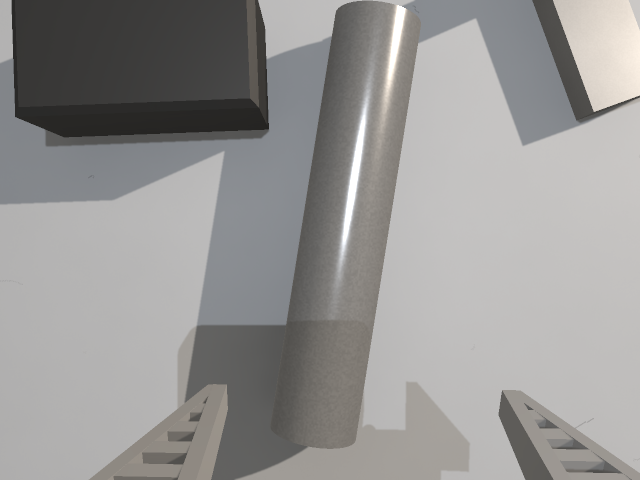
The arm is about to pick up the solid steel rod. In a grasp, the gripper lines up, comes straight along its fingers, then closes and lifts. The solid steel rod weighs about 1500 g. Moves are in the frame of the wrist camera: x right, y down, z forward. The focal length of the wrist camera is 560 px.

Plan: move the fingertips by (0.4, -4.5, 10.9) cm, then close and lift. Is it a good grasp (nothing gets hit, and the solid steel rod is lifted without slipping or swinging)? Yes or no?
No

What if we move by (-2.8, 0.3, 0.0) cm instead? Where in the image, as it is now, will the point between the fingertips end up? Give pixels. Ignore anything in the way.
(234, 413)
